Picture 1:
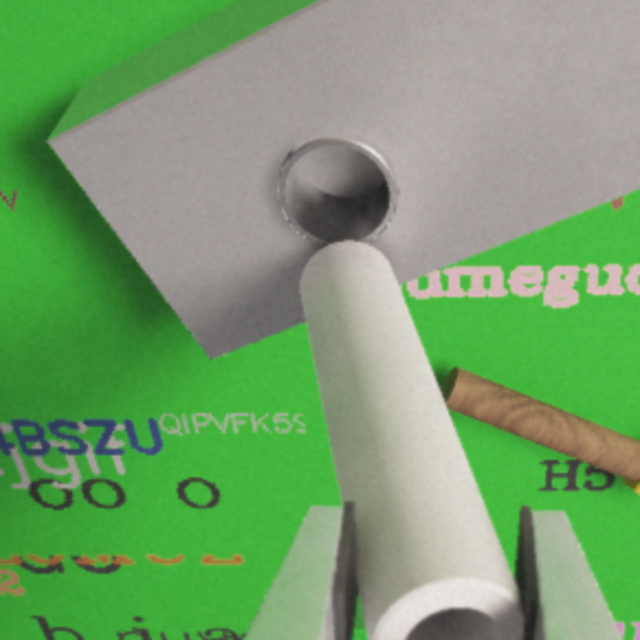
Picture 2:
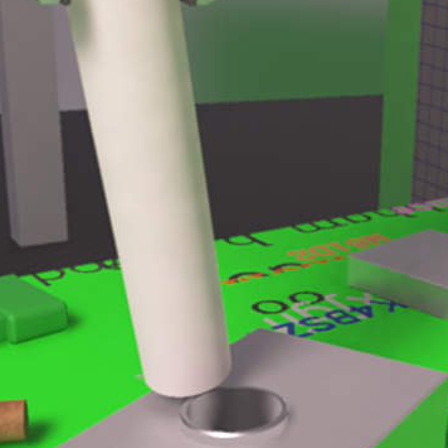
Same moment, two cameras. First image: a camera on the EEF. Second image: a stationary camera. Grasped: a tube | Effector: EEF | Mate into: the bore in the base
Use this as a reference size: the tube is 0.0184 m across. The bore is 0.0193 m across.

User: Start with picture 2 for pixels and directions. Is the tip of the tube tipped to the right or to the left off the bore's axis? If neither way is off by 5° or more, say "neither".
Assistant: Right
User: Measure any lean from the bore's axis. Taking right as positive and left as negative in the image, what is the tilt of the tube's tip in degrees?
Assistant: 6°
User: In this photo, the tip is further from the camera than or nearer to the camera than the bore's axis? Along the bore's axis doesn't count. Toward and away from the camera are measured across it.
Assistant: Further
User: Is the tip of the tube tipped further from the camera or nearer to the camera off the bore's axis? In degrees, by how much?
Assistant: Further, 13°
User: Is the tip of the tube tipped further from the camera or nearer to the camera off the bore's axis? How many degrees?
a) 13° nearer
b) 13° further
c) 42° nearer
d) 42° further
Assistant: b
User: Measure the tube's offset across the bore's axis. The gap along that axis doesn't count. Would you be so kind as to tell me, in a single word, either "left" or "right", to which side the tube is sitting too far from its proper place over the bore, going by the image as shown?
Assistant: left
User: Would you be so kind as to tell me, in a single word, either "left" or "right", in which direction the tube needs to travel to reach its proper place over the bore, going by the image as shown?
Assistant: right
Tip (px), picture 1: (347, 286)
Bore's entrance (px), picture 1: (337, 196)
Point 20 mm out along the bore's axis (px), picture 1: (327, 253)
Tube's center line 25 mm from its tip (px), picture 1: (364, 344)
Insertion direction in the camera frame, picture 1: [0.04, -0.70, 0.71]
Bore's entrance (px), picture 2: (234, 408)
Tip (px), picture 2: (188, 368)
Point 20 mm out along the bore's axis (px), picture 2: (234, 320)
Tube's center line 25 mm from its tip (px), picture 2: (171, 274)
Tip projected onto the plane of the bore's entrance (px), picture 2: (188, 378)
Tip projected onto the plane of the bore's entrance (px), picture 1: (348, 279)
